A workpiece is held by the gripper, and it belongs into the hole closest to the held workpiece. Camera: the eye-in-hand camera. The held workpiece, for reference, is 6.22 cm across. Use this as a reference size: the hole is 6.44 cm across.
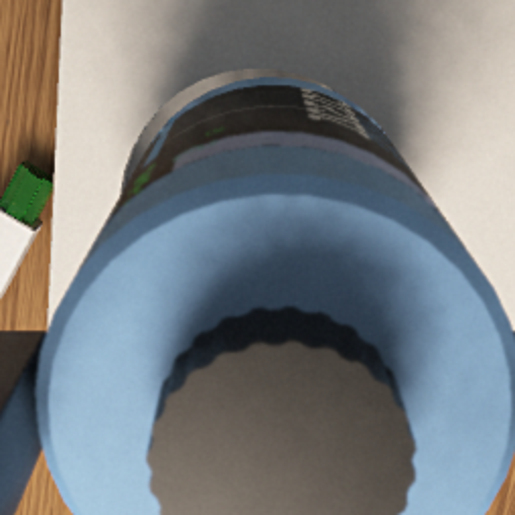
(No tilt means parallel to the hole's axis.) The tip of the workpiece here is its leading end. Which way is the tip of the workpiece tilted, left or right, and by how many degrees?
Left, 3 degrees
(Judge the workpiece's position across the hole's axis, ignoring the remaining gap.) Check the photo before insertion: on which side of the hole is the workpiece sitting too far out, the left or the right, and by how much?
The right, 3 mm
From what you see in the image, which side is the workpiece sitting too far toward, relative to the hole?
The right
